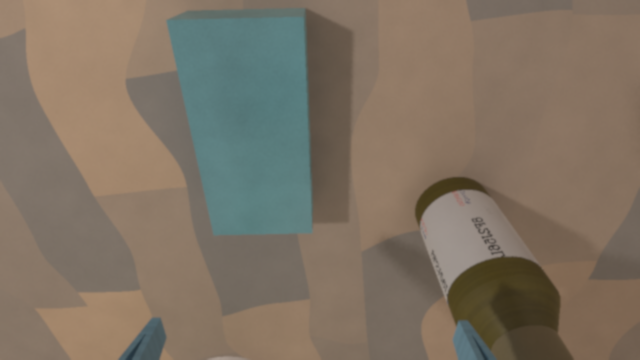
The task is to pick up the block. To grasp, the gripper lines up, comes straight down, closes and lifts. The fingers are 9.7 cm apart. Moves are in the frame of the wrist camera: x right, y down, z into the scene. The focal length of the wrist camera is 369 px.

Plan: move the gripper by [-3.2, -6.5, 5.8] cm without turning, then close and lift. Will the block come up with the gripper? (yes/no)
no

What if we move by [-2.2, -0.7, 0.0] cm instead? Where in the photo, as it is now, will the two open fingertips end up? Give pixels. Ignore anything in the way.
[97, 306] and [389, 309]

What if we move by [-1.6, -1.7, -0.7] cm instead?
[103, 281] and [413, 284]

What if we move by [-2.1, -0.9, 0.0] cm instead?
[100, 301] and [393, 303]

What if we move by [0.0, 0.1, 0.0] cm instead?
[163, 331] and [455, 334]

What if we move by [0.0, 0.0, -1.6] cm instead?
[140, 350] and [475, 352]

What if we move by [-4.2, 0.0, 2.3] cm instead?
[80, 304] and [327, 306]

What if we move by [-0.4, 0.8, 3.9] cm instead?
[193, 310] and [414, 312]

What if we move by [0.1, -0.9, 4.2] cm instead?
[206, 270] and [424, 273]
